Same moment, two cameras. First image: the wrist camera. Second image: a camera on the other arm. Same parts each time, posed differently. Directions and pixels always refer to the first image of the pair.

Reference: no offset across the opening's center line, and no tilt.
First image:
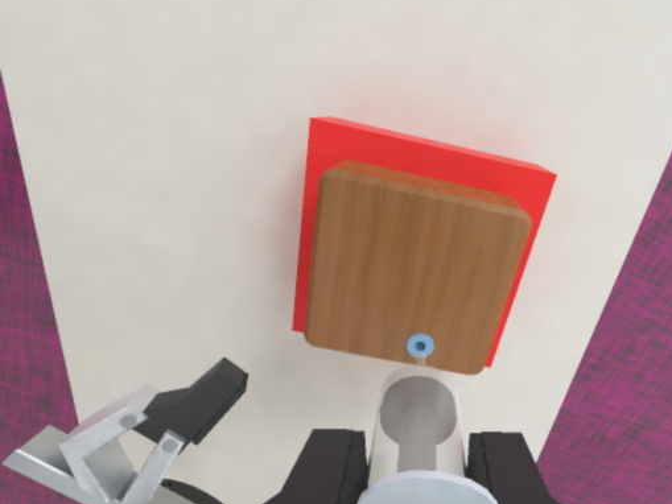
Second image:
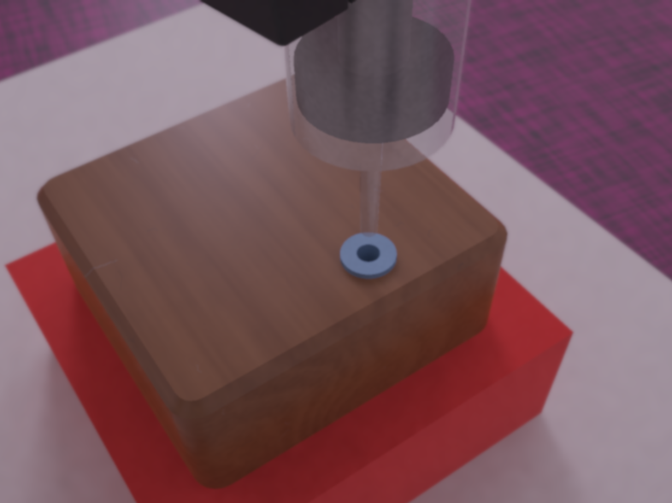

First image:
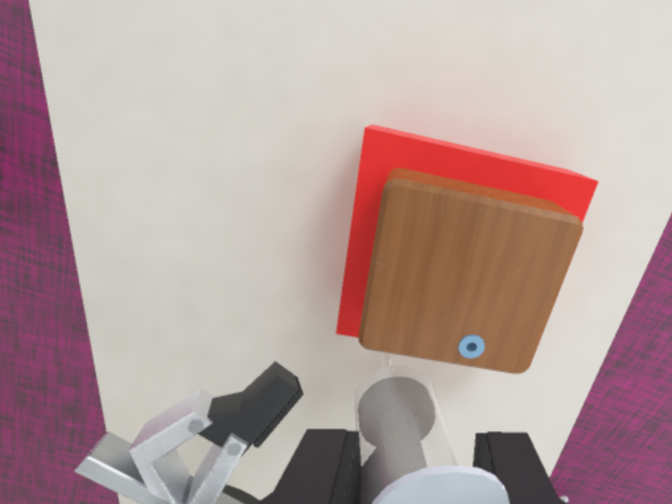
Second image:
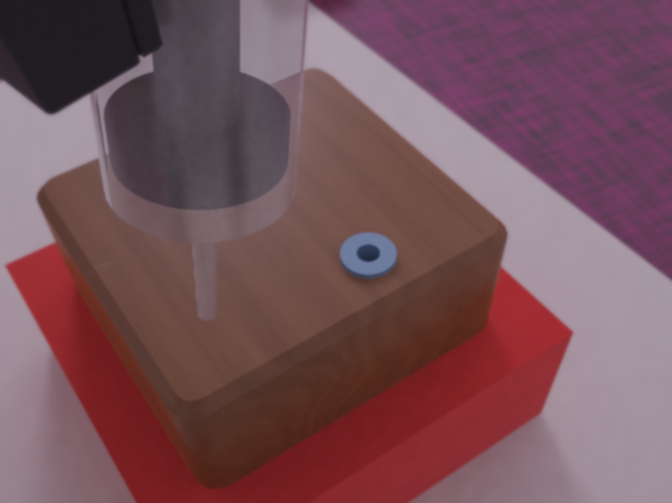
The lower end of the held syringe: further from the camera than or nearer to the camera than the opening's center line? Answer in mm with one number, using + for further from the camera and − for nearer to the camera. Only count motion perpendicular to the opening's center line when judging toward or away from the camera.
-5.8
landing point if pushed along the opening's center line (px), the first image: (386, 340)
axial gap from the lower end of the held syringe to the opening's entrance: 10.5 mm

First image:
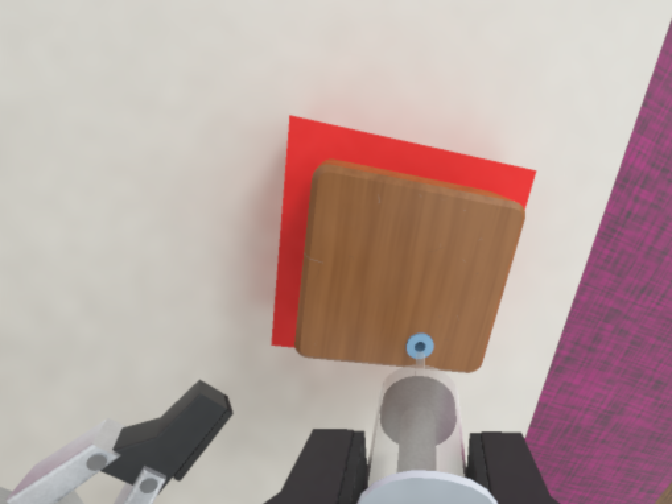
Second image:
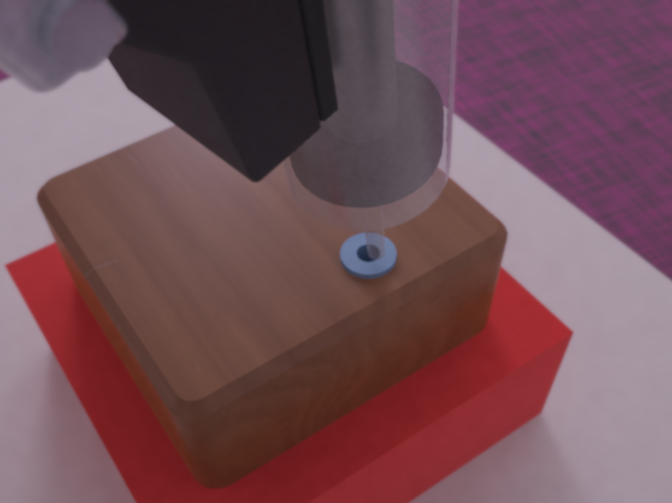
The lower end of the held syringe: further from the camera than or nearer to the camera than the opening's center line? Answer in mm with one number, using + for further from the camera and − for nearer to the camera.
2.0
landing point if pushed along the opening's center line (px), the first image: (419, 352)
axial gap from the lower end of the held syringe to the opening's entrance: 1.8 mm

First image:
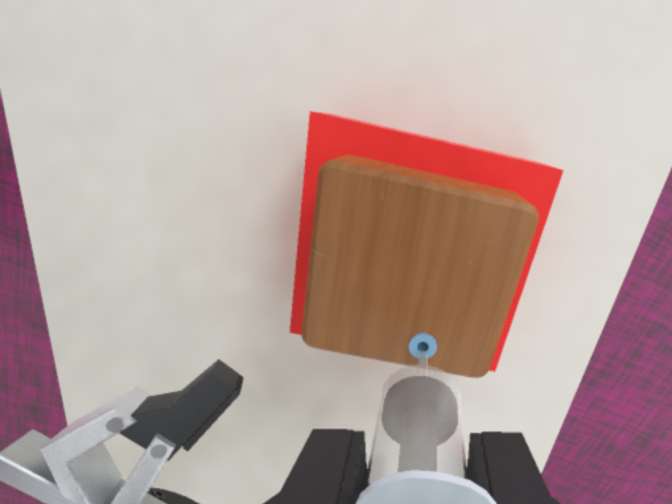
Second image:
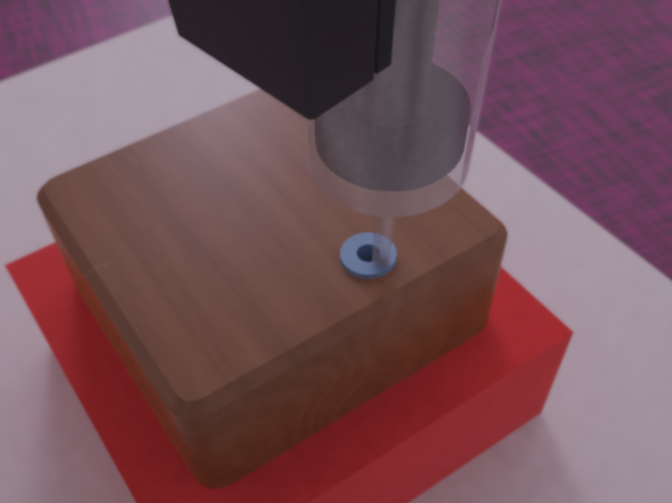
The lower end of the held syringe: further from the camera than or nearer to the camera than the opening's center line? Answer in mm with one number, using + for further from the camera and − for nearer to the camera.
2.9
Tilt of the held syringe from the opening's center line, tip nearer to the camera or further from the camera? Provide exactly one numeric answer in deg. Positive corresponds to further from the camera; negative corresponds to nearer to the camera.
-2
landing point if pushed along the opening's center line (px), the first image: (422, 354)
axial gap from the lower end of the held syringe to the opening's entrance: 0.2 mm

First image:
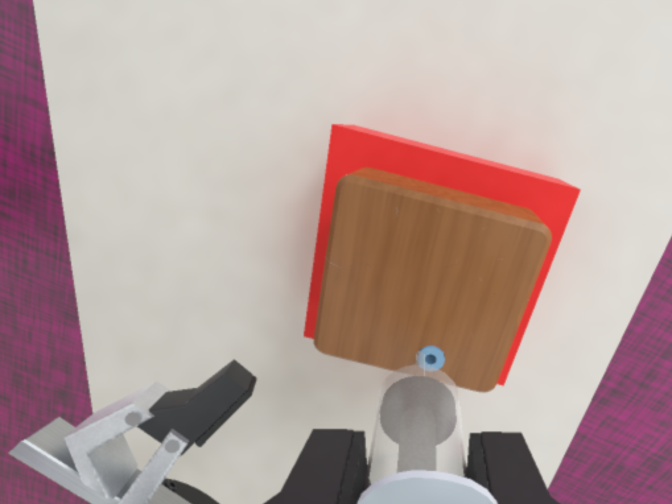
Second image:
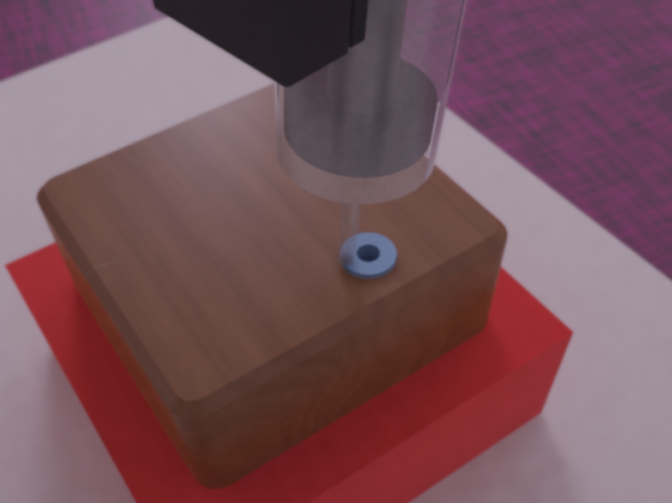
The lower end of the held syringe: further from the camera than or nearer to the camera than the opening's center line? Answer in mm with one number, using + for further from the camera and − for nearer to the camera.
-1.5
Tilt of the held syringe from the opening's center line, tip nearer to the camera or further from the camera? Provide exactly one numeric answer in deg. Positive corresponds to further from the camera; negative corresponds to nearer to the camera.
-2
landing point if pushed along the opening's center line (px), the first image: (420, 354)
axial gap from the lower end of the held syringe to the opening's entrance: 0.3 mm

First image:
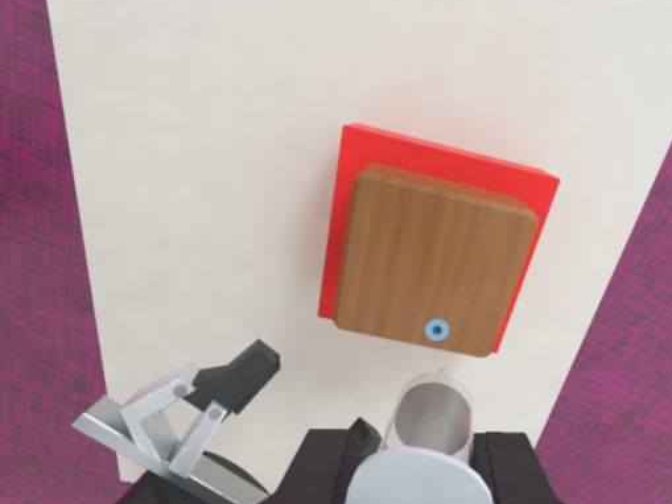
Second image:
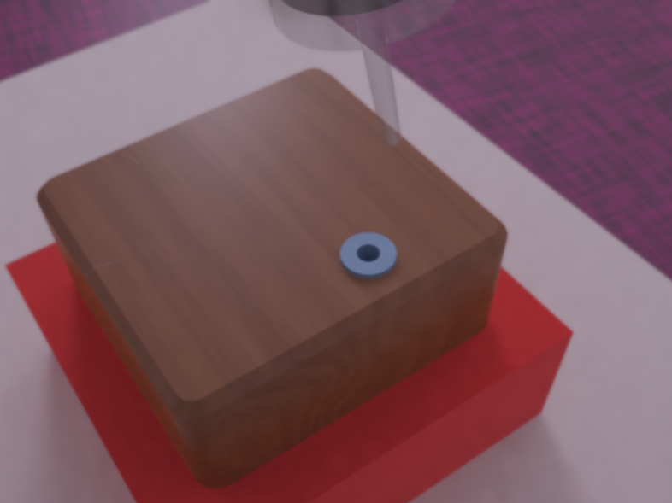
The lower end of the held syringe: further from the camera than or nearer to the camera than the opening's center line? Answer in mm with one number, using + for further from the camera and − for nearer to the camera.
2.4
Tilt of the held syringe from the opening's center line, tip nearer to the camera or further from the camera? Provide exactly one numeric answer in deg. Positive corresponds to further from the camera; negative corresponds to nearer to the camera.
7
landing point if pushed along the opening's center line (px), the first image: (441, 335)
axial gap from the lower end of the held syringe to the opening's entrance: 25.1 mm
